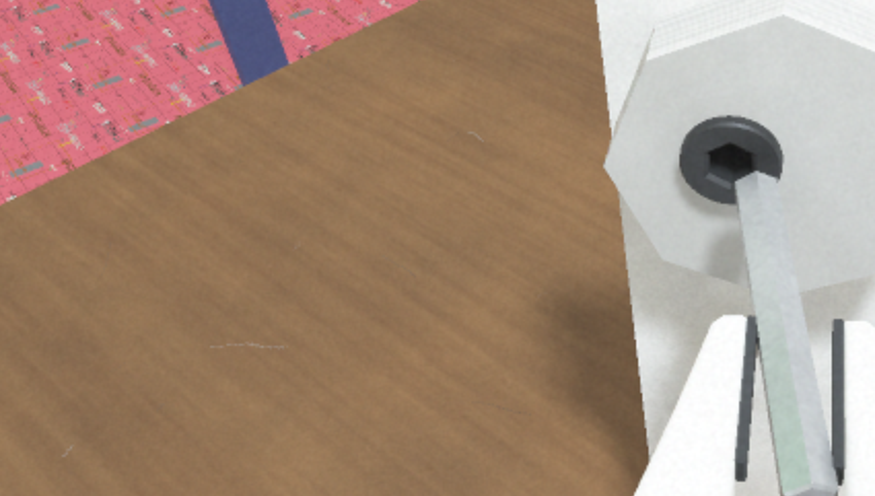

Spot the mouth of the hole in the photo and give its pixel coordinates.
(730, 166)

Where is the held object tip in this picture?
(755, 187)

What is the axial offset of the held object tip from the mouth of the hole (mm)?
4.7 mm

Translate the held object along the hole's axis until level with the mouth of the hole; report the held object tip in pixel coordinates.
(757, 168)

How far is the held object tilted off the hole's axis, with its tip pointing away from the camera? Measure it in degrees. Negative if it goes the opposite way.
-1

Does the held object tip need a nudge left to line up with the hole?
Yes

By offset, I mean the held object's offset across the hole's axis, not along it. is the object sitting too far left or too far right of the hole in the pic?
too far right

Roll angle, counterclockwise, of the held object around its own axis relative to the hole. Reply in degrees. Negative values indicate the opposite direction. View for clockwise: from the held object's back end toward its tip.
0

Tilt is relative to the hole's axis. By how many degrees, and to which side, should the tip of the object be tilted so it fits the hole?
10° to the right

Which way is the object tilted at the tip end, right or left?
Left
